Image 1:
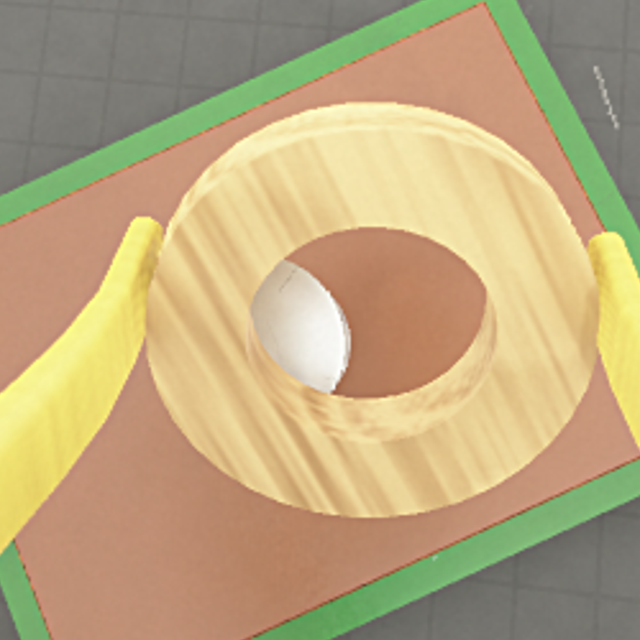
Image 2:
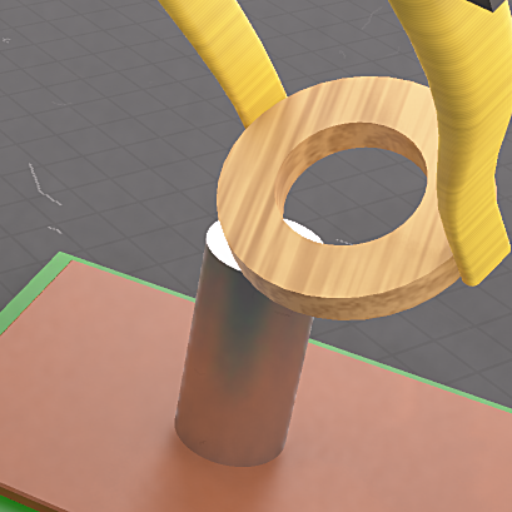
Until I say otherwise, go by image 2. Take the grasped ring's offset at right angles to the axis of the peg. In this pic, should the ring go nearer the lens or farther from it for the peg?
Farther
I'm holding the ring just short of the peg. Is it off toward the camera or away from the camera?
It's off toward the camera.
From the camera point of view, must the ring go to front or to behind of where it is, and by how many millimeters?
To behind, 5.2 mm
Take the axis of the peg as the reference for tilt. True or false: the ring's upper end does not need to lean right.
false
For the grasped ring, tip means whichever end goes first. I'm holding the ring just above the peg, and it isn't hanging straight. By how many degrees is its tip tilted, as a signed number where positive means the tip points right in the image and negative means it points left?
17°
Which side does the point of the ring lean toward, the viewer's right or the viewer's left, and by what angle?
The viewer's right, 17°
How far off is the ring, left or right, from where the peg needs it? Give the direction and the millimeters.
16.0 mm right
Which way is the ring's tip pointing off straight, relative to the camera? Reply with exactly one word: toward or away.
away
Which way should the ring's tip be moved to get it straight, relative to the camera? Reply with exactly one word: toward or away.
toward
